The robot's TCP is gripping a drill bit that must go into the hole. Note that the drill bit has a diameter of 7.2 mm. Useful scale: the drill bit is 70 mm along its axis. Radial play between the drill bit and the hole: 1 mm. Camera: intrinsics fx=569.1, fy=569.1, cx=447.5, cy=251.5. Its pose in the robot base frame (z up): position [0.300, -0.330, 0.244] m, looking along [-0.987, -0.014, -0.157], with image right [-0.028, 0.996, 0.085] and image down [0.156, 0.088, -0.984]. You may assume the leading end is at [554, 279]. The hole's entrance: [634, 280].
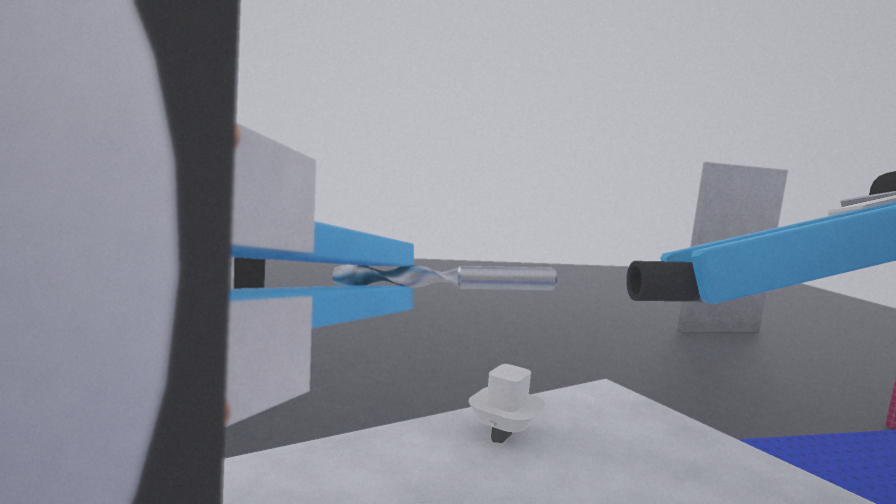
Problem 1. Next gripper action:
It's lined up and straight, so guide it straight in.
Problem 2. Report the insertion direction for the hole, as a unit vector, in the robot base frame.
[-0.12, 0.99, 0.05]
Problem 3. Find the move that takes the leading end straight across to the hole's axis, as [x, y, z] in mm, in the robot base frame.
[0.0, 0.0, 0.0]
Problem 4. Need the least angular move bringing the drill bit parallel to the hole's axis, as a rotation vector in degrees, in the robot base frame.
[0, 0, 0]
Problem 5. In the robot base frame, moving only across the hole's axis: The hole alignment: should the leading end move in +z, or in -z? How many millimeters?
0 mm
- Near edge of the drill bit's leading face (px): [557, 279]
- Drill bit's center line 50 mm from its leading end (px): [397, 276]
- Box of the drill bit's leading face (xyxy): [551, 270, 557, 288]
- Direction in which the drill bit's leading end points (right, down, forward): [0.99, 0.02, 0.10]
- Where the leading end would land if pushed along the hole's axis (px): [634, 280]
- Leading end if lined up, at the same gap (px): [554, 279]
